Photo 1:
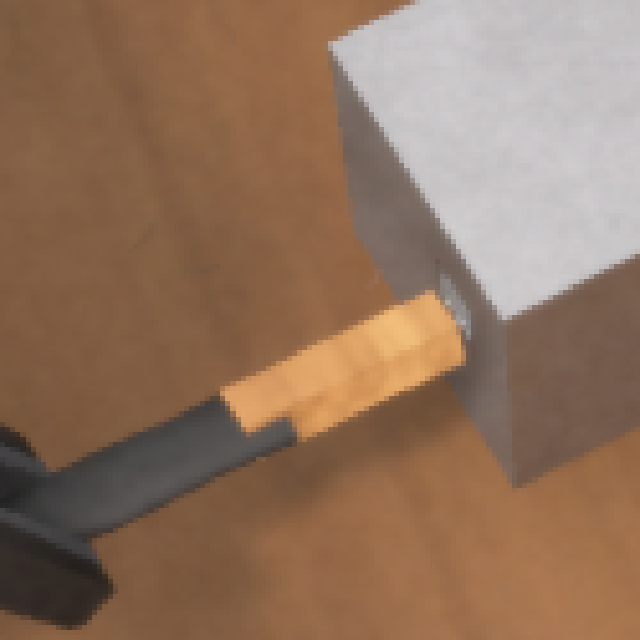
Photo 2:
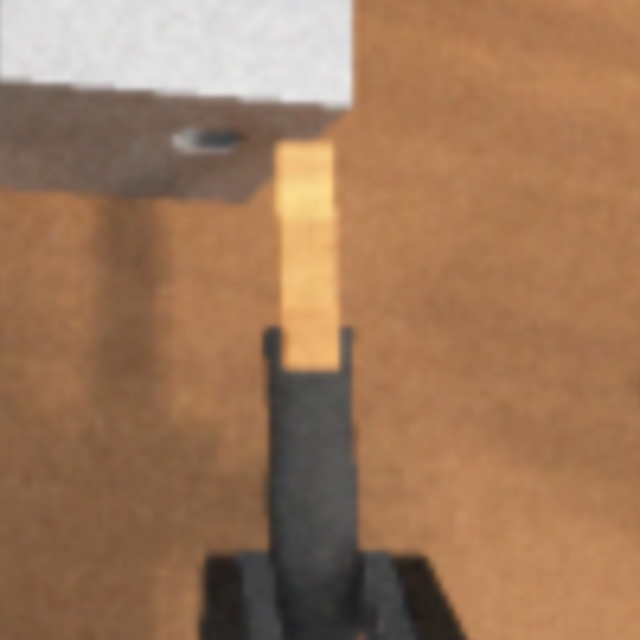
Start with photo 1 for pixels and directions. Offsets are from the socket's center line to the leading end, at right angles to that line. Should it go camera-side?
No.
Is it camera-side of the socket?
Yes.
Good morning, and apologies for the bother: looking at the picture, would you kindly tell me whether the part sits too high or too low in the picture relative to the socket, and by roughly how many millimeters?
Too low, by 1.3 mm
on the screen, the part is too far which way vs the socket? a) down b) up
a
